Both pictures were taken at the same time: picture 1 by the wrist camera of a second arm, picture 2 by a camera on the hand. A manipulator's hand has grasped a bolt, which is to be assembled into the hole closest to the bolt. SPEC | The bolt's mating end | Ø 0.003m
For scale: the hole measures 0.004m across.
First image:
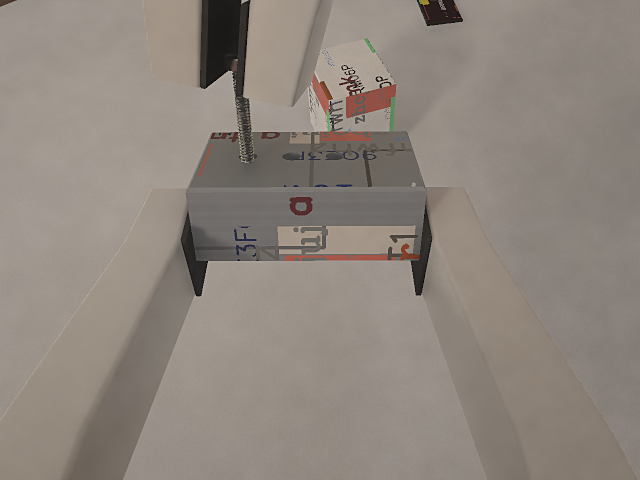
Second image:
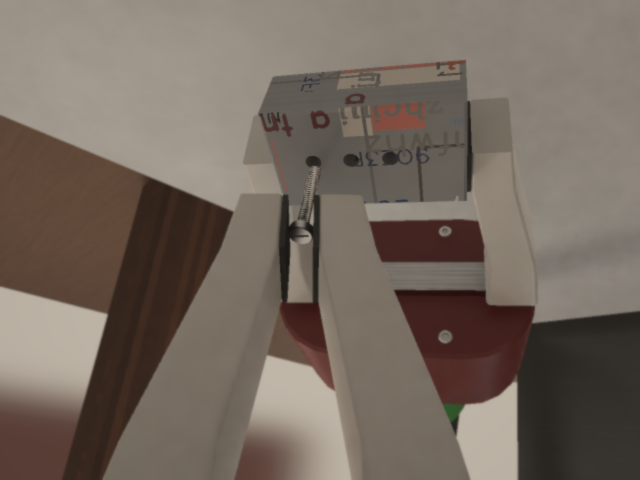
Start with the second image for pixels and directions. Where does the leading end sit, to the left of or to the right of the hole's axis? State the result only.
right
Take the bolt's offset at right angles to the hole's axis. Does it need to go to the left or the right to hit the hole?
left
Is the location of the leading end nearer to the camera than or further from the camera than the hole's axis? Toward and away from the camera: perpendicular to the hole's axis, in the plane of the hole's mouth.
further
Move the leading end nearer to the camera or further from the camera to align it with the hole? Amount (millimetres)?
nearer, 2.1 mm
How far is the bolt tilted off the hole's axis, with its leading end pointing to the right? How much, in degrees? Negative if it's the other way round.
-0.7
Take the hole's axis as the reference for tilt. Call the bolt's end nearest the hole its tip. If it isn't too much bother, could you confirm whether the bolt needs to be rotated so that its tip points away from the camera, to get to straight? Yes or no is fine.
Yes
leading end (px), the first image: (247, 160)
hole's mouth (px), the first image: (248, 156)
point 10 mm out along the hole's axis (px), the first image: (244, 112)
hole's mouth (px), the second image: (313, 162)
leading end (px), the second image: (315, 169)
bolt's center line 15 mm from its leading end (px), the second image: (305, 212)
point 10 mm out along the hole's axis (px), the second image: (306, 188)
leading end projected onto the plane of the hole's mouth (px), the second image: (315, 169)
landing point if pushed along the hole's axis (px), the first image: (247, 161)
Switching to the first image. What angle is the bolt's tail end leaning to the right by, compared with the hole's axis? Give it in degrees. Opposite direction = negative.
-0.2
